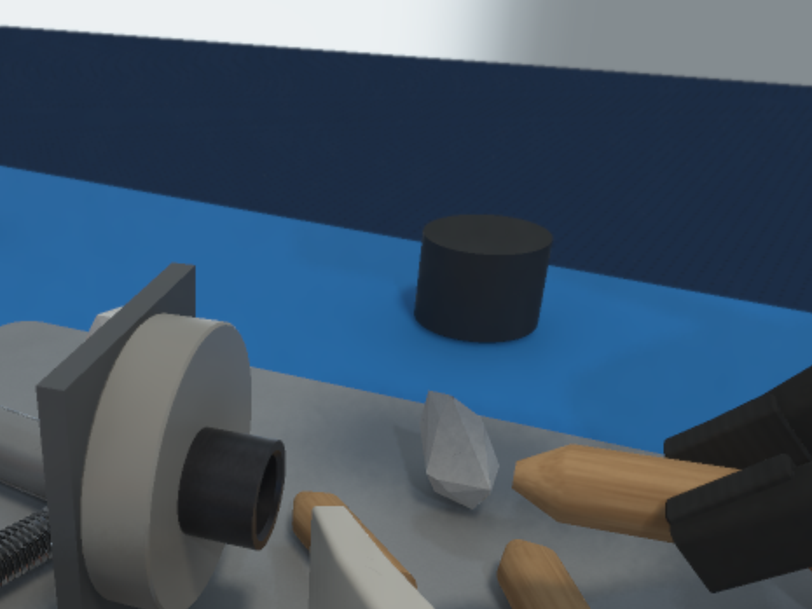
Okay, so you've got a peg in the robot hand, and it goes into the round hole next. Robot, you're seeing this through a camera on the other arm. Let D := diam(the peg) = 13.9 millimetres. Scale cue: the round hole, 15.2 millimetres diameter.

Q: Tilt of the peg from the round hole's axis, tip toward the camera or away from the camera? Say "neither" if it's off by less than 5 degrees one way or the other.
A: neither
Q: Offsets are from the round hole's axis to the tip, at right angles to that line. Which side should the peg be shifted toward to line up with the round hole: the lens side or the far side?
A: the lens side
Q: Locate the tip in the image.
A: (514, 474)
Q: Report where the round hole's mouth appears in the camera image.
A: (269, 495)
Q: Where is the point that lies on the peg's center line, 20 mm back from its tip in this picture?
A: (638, 495)
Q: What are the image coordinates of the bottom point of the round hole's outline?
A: (262, 535)
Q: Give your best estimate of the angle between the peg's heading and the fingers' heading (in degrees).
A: 40 degrees
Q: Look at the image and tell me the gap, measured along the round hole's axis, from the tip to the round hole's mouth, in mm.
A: 40.3 mm
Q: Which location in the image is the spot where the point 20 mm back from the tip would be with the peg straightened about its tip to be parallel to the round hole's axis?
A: (638, 496)
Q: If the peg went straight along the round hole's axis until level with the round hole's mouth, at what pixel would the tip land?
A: (293, 435)
